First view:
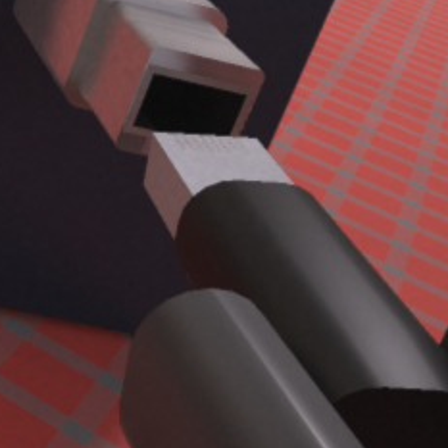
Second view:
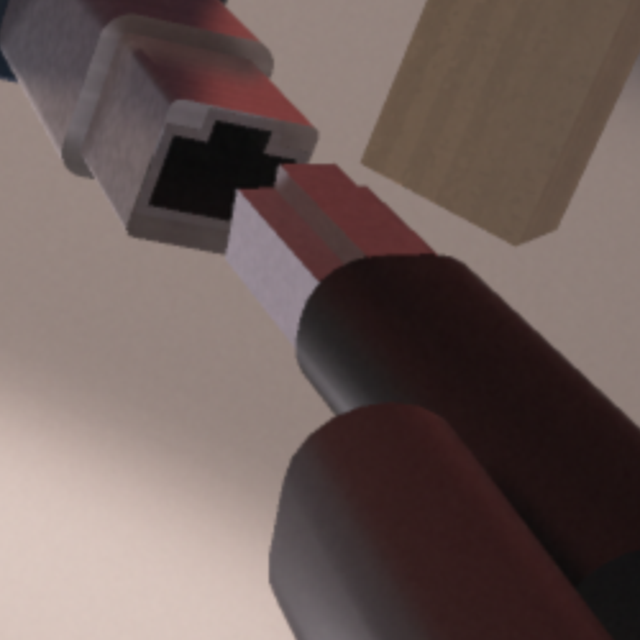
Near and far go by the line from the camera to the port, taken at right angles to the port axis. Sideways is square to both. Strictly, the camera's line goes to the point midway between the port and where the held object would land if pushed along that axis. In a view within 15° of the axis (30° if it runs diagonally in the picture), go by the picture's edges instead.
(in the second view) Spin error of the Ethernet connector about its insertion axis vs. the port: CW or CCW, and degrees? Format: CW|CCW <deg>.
CCW 11.6
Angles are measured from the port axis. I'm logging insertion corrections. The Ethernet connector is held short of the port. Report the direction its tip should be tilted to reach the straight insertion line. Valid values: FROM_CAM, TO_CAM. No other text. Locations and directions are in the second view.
FROM_CAM
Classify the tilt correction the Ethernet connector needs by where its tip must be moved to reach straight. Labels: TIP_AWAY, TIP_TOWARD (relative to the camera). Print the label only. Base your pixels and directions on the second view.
TIP_AWAY
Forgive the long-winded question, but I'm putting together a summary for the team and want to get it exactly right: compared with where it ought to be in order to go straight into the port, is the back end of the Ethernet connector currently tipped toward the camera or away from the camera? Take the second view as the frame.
Away
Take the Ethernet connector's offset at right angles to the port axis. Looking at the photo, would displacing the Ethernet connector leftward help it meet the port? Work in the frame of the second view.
Yes
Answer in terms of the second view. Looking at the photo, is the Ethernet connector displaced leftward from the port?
No
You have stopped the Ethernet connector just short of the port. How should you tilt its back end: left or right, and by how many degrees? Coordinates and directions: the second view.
Left, 2.2°
